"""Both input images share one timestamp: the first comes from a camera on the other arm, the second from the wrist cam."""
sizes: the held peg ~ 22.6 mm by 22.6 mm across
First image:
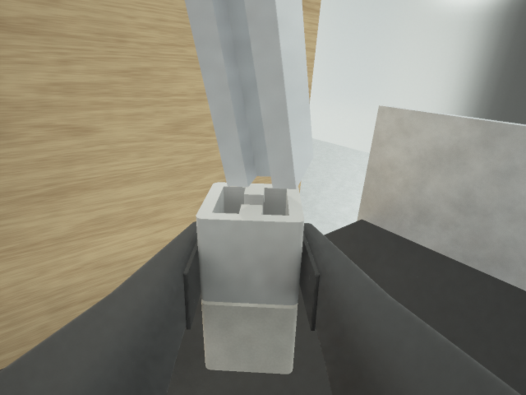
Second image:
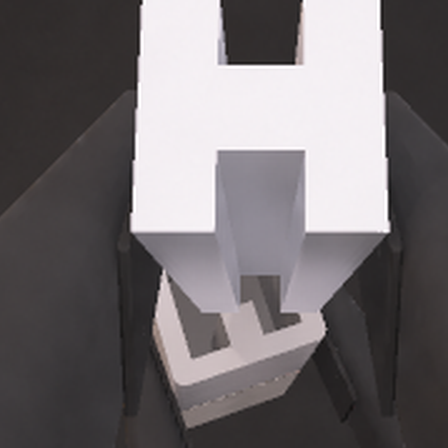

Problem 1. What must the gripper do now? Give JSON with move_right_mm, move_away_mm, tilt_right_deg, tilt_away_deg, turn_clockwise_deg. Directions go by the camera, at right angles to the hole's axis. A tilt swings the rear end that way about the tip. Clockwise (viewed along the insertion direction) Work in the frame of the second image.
{"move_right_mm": -4.1, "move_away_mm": -5.0, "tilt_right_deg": 3, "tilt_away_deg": 12, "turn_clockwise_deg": -19}
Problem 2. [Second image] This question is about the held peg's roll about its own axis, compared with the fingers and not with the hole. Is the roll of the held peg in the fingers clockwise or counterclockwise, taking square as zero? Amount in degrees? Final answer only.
0.0 deg
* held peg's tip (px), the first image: (272, 170)
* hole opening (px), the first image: (252, 199)
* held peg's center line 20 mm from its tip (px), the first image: (263, 111)
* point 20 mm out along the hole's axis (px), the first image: (253, 140)
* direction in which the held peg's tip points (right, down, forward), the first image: [0.15, 0.86, 0.49]
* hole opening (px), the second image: (229, 285)
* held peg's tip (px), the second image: (260, 254)
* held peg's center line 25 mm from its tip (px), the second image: (260, 237)
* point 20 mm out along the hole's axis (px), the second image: (237, 255)
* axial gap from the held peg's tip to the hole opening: 9.8 mm
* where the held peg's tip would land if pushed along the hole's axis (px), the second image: (255, 268)
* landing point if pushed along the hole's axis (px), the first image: (271, 198)
